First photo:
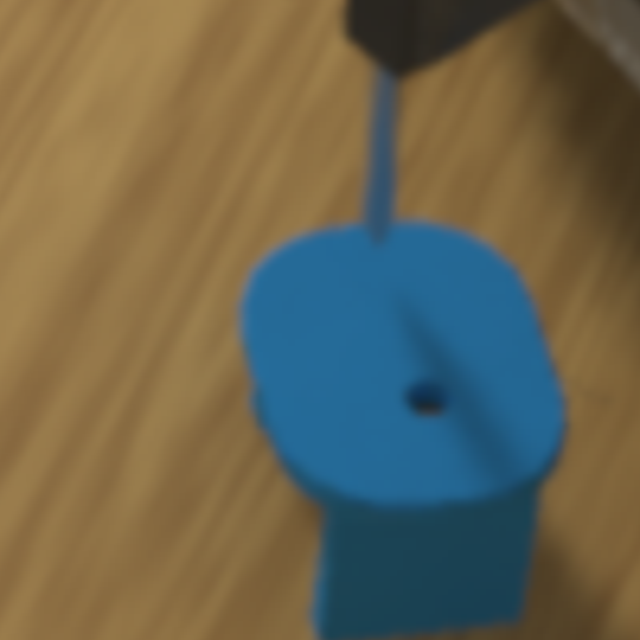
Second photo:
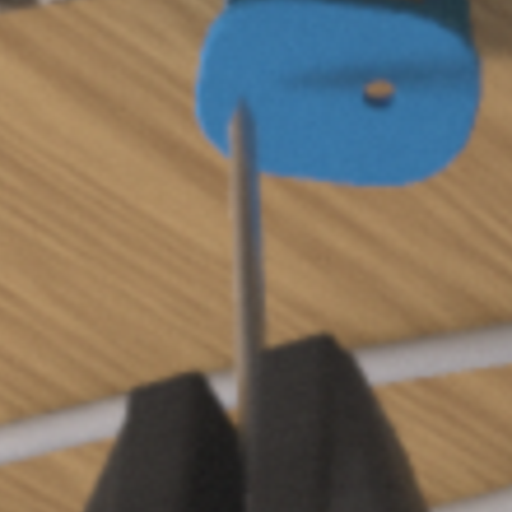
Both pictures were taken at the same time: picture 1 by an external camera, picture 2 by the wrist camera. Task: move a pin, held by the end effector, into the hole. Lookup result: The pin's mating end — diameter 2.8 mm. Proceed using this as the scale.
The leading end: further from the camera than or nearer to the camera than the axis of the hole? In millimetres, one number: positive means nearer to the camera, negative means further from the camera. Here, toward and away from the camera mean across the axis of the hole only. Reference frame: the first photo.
-13.0
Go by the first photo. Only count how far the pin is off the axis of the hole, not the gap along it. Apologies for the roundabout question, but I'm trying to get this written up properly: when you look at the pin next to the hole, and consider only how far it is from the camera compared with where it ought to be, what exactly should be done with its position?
Move it closer to the camera
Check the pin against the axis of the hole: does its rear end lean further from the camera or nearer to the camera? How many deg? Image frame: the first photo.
Nearer, 7°
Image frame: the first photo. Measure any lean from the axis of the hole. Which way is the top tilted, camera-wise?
Toward the camera.
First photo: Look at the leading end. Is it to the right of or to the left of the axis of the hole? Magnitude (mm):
Left, 5.4 mm
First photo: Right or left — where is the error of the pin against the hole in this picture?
Left
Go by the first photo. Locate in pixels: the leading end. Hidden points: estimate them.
[376, 247]
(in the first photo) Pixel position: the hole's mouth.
[426, 398]
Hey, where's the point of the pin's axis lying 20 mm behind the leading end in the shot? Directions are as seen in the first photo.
[384, 96]
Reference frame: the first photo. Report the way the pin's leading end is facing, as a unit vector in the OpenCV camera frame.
[0.03, 0.65, 0.76]
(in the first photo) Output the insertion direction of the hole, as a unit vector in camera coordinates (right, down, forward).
[-0.03, 0.73, 0.68]
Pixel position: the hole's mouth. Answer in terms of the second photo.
[379, 95]
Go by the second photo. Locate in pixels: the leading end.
[241, 97]
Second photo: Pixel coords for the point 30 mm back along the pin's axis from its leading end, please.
[251, 347]
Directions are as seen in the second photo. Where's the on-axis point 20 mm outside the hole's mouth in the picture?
[382, 235]
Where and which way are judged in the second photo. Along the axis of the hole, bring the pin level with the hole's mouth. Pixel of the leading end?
[243, 84]
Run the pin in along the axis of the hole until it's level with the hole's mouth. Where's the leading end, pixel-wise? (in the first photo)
[374, 264]
